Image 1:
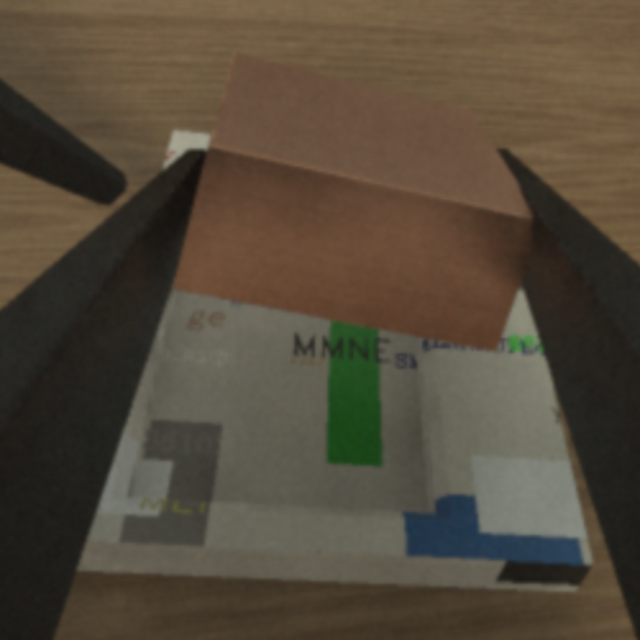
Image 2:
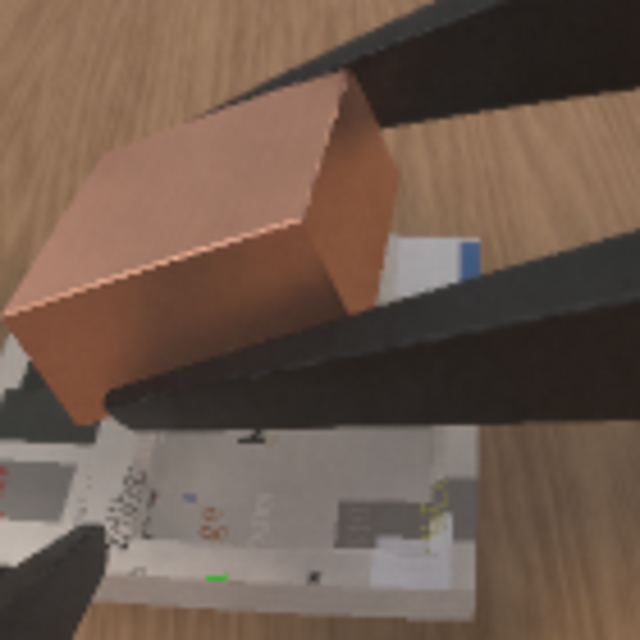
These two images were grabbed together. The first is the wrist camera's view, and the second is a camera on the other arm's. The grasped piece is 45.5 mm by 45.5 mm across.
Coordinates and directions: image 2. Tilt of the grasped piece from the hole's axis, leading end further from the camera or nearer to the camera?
nearer

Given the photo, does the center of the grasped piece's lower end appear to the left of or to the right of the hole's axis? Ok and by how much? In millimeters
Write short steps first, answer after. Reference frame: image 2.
Leading end at (246, 294), hole at (292, 419)
Gap along the axis ≈ 25.3 mm
Pushed straight in, it lands at (266, 402)
Its miss has a component of 23.0 px to the left
Scale that way ≈ 5.98 px/mm
Offset = 23.0 / 5.98 = 3.8 mm
Final answer: left, 3.8 mm

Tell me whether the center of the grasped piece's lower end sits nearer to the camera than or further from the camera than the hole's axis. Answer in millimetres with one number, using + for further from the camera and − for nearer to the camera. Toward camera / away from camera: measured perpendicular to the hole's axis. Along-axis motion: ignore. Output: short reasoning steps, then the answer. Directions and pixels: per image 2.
Image 2: leading end at (246, 294), hole at (292, 419)
Image 1: leading end at (331, 241), hole at (294, 360)
Let g be the gap along the axis, d the offset away from image 2's camera, and s the offset to the right in image 2
s ≈ -3.8 mm
In image 2 it looks 19.7 mm out along the axis: 0.64 g + 0.77 d + 0.01 s = 19.7
In image 1 it looks 3.0 mm across the axis (right is positive): 0.94 d + 0.34 s = 3.0
Solving: g = 25.3 mm, d = 4.6 mm
Final answer: 4.6
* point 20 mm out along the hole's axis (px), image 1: (306, 285)
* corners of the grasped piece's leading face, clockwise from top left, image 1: (208, 157), (438, 208), (496, 353), (172, 290)
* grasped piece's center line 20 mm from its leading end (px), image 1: (364, 129)
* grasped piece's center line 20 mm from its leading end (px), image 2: (186, 185)
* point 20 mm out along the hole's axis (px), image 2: (279, 335)
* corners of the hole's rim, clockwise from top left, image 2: (183, 316), (439, 321), (429, 544), (127, 530)
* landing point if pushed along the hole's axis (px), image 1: (314, 337)

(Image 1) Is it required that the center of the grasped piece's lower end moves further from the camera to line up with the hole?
no

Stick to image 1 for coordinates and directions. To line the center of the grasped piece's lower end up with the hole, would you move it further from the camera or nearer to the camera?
nearer

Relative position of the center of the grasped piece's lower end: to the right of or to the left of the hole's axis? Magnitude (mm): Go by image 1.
right, 2.9 mm

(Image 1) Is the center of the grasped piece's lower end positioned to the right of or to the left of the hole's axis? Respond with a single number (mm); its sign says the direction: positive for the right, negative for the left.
2.9
